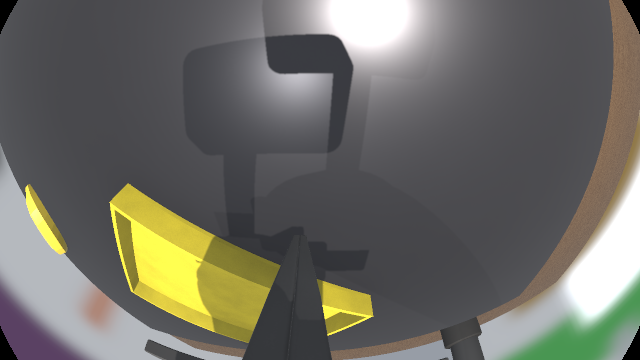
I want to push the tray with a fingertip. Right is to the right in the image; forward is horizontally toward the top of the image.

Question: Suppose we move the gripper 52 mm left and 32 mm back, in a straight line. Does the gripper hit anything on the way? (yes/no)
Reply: yes
